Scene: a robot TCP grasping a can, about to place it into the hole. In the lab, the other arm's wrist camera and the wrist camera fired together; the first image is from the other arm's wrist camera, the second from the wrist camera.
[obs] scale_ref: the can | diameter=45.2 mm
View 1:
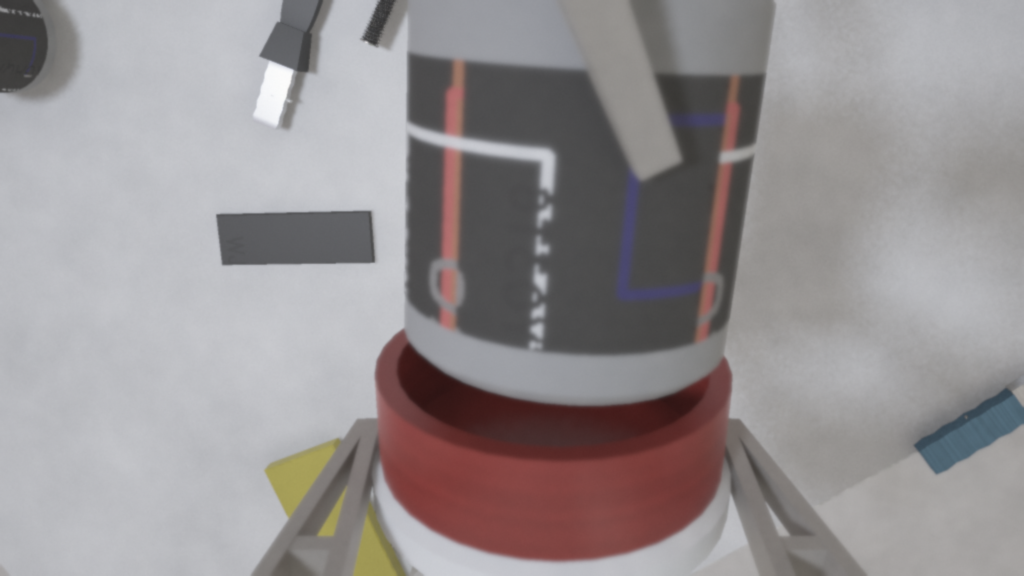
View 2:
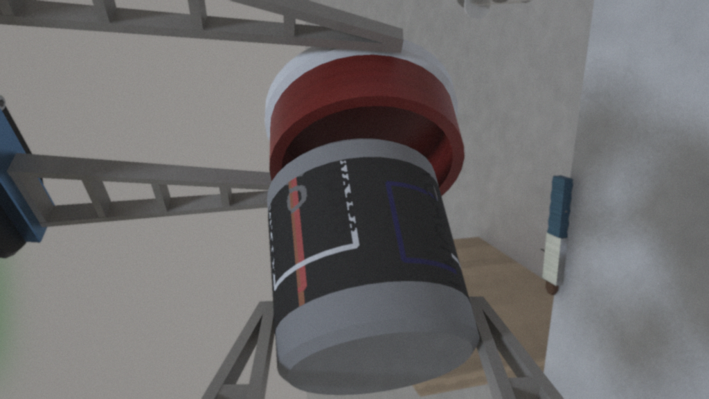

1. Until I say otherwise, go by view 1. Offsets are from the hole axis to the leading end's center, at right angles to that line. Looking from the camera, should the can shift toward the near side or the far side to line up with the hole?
Far side
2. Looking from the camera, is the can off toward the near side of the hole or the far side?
Near side
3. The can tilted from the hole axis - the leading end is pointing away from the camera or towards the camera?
Towards
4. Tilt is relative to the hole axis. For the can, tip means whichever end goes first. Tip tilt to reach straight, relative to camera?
4° away from the camera.
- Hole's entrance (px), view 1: (551, 360)
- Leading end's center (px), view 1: (562, 339)
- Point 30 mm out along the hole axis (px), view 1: (556, 167)
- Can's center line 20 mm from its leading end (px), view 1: (572, 203)
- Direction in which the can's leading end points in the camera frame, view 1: [-0.05, 0.95, 0.32]
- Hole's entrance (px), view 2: (367, 169)
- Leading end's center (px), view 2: (351, 188)
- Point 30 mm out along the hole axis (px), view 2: (378, 263)
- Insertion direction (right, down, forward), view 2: [-0.08, -0.79, 0.60]
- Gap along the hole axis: 6 mm
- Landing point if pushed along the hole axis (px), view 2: (349, 172)
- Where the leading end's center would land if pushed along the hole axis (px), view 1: (561, 375)
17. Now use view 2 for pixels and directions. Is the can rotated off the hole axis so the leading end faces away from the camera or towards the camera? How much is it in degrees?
4 deg towards
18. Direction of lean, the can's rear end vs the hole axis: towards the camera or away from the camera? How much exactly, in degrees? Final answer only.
4 deg away
